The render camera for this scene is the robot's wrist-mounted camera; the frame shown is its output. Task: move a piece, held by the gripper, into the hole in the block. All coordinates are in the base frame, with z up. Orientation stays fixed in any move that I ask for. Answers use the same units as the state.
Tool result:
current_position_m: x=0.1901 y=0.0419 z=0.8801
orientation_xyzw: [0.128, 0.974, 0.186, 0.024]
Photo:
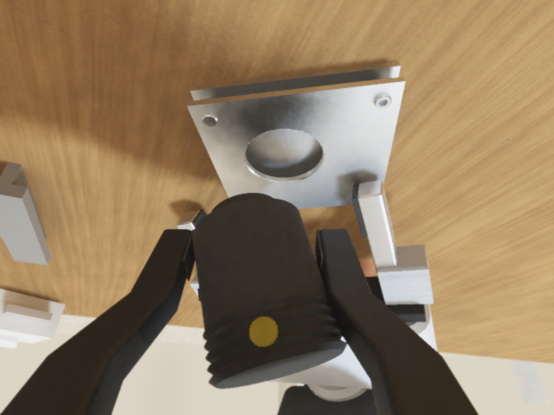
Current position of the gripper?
x=0.1901 y=0.0419 z=0.8801

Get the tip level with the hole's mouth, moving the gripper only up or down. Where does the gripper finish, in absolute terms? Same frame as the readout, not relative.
x=0.1901 y=0.0419 z=0.8632

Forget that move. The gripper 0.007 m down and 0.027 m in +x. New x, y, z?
x=0.2171 y=0.0419 z=0.8731
